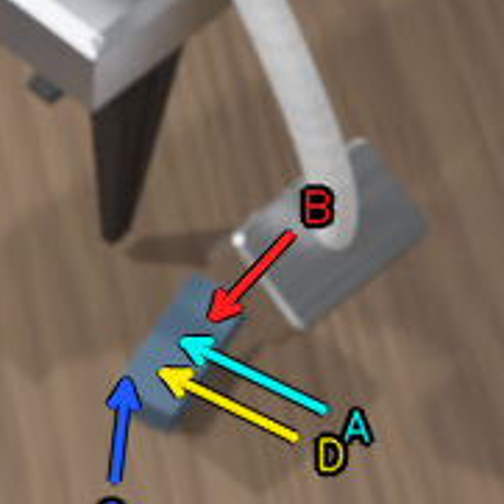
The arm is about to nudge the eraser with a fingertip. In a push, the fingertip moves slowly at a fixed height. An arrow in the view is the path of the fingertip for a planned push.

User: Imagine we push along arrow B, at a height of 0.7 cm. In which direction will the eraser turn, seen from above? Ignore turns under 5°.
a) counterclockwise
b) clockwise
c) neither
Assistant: c
